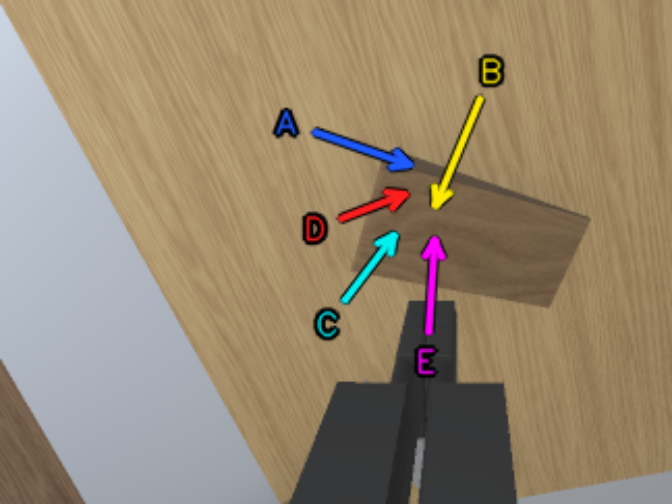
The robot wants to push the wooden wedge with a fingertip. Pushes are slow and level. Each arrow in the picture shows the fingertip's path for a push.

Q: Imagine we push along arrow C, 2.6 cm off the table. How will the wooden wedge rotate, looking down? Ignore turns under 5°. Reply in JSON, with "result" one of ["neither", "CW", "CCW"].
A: {"result": "CW"}
